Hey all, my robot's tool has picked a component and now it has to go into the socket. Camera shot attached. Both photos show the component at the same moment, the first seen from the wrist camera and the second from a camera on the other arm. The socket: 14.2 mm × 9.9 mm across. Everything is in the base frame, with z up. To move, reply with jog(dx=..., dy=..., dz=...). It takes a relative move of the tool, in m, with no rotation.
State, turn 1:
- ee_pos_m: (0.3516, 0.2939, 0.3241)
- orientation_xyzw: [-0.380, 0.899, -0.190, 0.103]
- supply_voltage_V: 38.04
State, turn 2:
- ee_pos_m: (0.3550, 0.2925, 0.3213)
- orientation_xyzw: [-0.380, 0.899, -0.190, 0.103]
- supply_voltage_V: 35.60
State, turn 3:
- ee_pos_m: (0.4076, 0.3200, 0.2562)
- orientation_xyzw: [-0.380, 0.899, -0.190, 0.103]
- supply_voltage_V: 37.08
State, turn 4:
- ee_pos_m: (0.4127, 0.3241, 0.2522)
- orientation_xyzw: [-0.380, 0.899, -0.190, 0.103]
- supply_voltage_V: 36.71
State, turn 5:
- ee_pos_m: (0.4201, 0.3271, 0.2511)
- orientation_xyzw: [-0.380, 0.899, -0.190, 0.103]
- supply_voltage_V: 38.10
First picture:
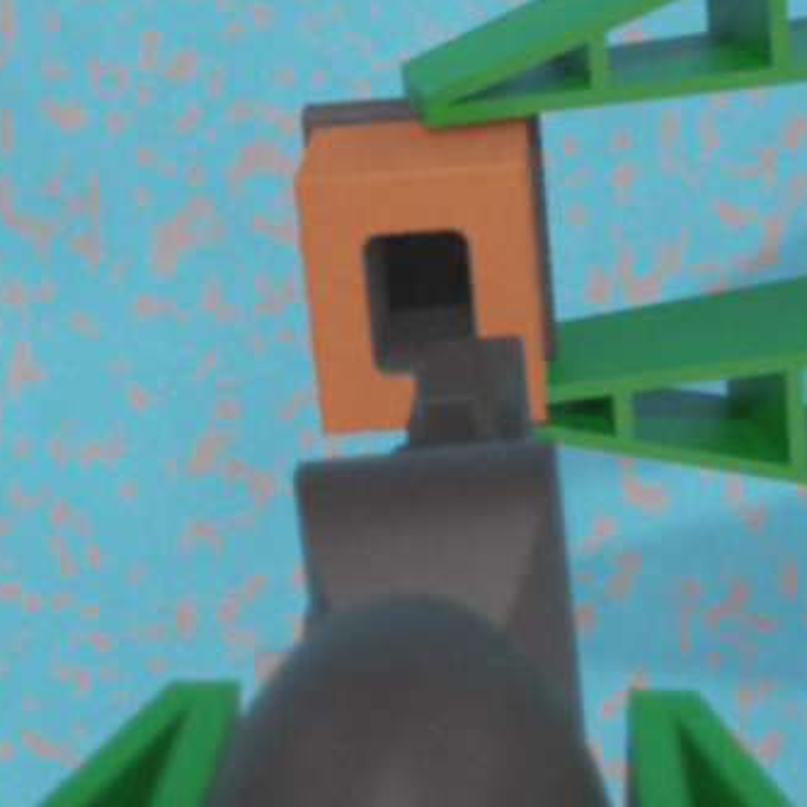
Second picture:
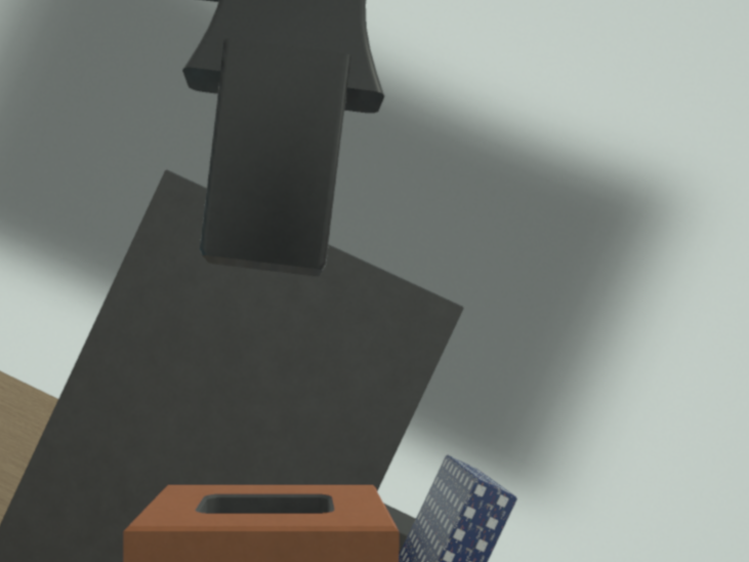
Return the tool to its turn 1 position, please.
jog(dx=-0.0685, dy=-0.0332, dz=0.0730)
